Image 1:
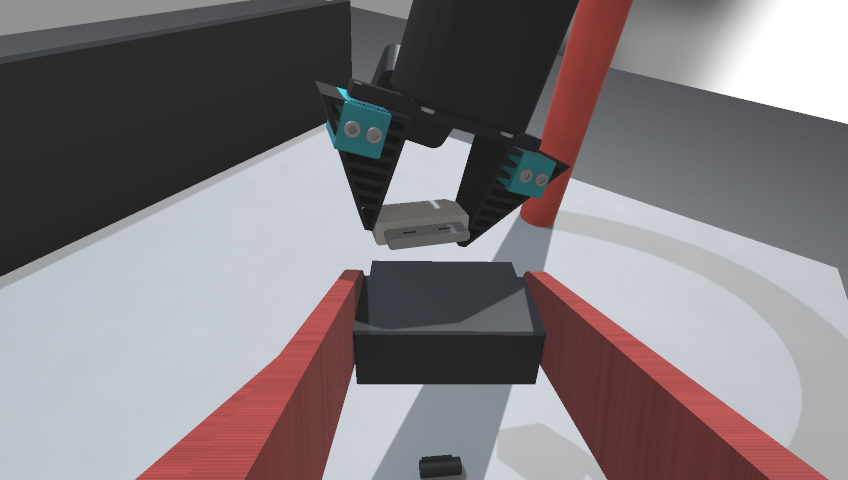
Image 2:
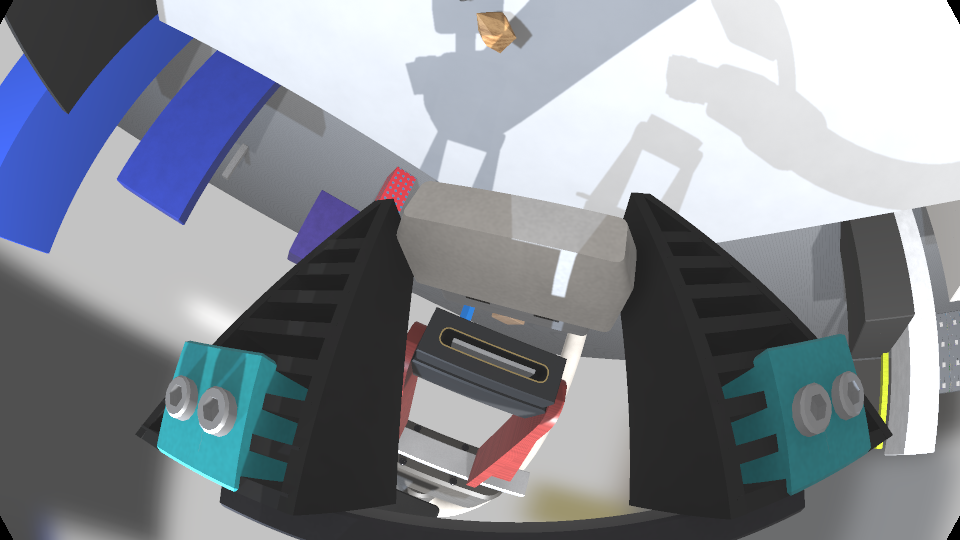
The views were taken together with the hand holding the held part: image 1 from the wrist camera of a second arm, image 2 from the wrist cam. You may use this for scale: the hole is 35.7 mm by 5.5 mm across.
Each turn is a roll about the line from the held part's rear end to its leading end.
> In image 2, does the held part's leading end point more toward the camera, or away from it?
Away
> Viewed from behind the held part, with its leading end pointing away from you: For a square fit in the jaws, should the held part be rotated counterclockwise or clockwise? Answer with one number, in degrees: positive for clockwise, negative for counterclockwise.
-18
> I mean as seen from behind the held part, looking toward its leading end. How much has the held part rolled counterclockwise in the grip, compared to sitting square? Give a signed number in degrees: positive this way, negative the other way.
-18
